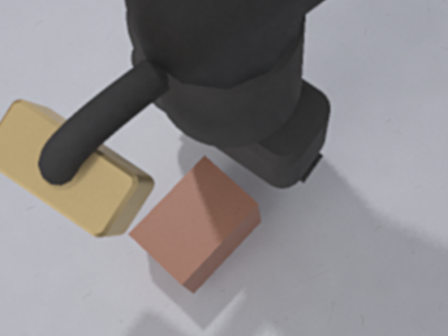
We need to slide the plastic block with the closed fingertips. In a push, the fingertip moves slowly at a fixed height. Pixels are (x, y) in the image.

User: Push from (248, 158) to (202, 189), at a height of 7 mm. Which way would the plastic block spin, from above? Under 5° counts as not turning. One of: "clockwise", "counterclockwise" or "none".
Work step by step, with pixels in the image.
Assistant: In the image, it goes mostly left.
The center of mass is at (199, 227). Projected to the push's height, it's at (202, 233).
The push's line passes above the center of mass.
Pushing left, above the center of mass, turns it counterclockwise.
Answer: counterclockwise
